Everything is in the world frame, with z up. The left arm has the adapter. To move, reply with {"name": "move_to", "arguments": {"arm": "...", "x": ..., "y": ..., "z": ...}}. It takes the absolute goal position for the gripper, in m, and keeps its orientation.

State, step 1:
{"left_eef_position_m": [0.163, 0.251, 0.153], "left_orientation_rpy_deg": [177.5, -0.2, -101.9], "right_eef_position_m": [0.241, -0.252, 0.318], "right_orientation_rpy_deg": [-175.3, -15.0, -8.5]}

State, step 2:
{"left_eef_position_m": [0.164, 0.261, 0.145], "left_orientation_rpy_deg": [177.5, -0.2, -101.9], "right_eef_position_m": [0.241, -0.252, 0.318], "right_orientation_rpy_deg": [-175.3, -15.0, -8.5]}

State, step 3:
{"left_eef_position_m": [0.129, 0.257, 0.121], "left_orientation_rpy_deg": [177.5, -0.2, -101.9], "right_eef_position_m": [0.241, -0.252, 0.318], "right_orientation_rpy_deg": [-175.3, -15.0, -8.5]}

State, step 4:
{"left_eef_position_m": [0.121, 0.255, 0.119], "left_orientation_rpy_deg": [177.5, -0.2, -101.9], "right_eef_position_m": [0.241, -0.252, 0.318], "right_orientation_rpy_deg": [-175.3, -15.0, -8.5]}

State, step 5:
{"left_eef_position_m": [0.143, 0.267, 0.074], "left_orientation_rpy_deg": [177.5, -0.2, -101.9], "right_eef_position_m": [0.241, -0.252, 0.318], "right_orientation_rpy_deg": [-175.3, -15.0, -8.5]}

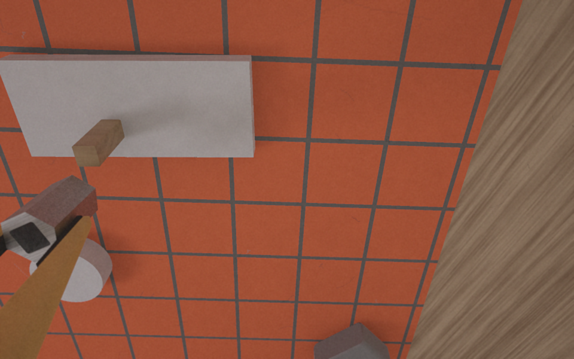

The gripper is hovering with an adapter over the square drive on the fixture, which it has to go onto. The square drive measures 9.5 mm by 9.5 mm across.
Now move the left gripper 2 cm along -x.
{"name": "move_to", "arguments": {"arm": "left", "x": 0.123, "y": 0.267, "z": 0.074}}

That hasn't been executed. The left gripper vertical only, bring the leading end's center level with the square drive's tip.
{"name": "move_to", "arguments": {"arm": "left", "x": 0.143, "y": 0.267, "z": 0.064}}
